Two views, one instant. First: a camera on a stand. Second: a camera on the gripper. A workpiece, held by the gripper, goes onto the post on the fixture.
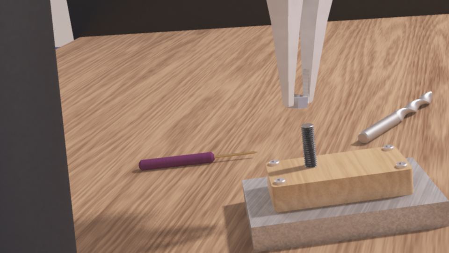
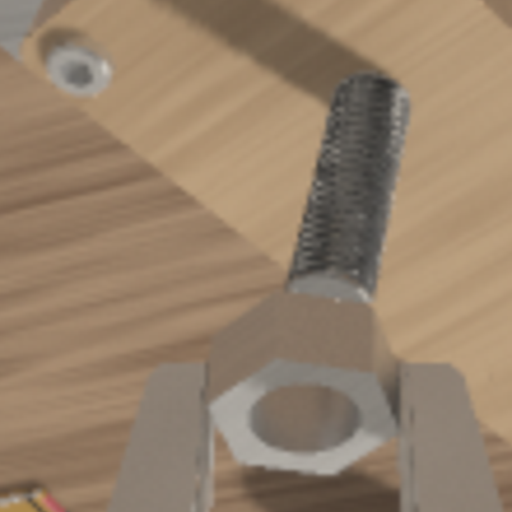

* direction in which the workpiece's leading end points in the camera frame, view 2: [-0.03, -0.64, 0.77]
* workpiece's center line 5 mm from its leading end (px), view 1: (296,98)
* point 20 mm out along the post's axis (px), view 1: (304,93)
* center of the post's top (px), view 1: (307,125)
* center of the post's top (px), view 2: (326,305)
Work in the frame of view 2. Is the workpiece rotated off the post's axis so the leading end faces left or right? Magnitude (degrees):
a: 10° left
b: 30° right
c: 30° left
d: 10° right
a
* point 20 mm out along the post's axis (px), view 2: (282,504)
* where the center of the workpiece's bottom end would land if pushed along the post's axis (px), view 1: (297,123)
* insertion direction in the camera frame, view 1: [0.12, 0.94, 0.31]
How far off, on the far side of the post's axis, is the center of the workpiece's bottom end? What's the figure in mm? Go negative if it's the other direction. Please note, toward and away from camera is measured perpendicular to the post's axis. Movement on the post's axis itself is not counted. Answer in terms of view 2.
-7
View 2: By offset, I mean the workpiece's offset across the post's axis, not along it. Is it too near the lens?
Yes
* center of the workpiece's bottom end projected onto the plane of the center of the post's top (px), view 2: (328,246)
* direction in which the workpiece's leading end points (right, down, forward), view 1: [0.00, 0.98, 0.19]
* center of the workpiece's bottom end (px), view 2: (305,347)
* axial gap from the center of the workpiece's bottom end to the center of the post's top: 11 mm
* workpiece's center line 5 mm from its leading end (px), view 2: (304,399)
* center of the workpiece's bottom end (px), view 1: (296,107)
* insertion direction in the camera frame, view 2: [0.14, -0.62, 0.77]
